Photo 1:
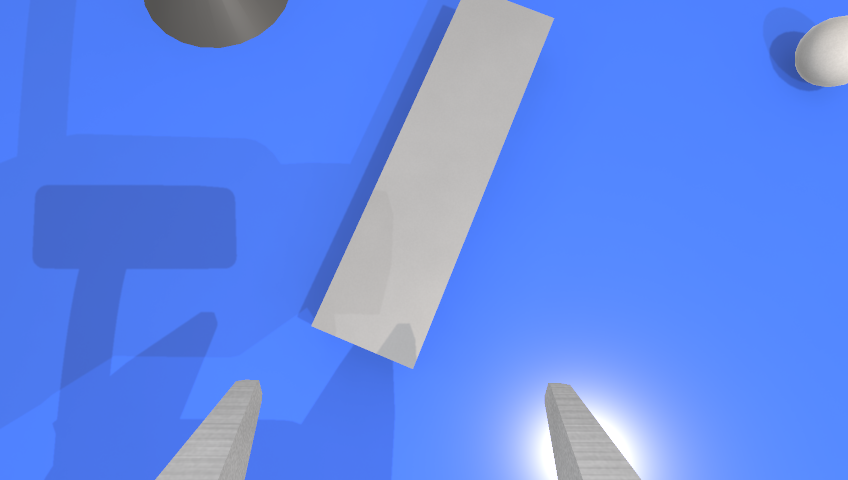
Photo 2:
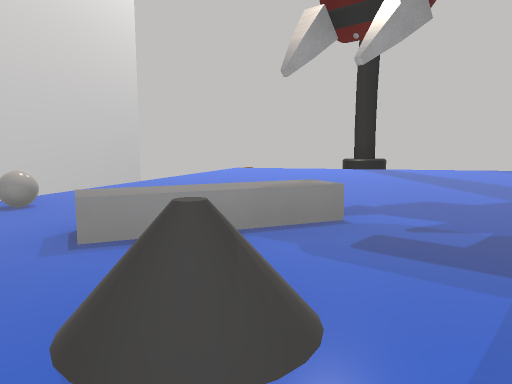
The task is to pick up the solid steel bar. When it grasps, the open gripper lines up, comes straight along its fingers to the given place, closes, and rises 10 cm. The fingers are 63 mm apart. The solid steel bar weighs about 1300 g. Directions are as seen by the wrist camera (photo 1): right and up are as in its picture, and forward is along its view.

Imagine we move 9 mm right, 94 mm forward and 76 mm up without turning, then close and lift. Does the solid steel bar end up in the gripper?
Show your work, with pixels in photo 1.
Open fingertips: (357, 130) and (513, 134)
Their height above the table: 33 mm
Way in: clear.
Between the pads: nothing. They close 8 mm to the side of it.
Answer: No.

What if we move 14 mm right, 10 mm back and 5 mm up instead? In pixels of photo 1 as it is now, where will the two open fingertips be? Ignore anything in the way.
(312, 376) and (624, 379)

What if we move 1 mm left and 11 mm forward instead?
(269, 373) and (529, 376)

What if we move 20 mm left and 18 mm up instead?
(170, 306) and (457, 310)

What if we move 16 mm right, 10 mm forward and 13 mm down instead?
(339, 427) and (600, 430)

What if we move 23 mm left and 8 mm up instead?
(157, 350) and (444, 353)

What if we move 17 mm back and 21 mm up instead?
(232, 298) and (567, 304)

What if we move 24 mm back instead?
(216, 426) and (578, 429)
